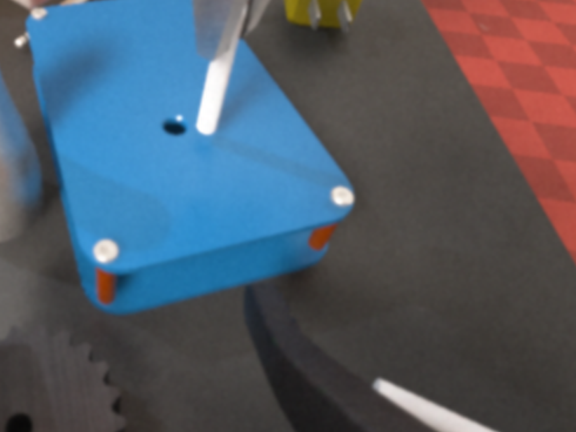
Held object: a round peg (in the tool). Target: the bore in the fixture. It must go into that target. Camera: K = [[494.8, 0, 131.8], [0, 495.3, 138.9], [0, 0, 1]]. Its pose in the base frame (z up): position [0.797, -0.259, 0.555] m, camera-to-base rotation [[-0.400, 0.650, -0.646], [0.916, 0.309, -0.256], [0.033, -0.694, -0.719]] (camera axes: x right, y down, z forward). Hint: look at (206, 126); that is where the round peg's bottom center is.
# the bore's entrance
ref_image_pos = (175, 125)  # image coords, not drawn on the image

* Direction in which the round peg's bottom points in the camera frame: [-0.04, 0.65, 0.76]
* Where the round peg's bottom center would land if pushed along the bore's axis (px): (204, 137)

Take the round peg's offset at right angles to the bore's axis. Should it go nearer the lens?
No
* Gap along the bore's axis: 4.4 mm

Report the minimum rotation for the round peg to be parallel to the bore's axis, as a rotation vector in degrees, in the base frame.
[2, -3, 0]

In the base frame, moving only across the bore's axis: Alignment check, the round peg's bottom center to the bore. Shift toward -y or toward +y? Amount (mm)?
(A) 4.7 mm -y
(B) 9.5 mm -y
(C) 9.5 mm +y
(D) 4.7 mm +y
B
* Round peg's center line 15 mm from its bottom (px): (215, 87)

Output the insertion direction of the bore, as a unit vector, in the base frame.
[0.00, 0.00, -1.00]

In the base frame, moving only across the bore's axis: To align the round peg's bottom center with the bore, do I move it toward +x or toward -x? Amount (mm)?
0.8 mm -x

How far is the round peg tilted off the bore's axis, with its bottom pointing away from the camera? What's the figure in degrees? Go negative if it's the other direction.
3

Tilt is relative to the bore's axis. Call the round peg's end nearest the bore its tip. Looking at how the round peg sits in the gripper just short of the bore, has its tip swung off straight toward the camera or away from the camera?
Its tip has swung 3° away from the camera.
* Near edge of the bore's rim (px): (173, 134)

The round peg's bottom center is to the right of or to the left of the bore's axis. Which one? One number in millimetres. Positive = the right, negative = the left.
9.1

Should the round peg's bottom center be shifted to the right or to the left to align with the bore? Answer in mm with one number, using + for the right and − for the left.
-9.1
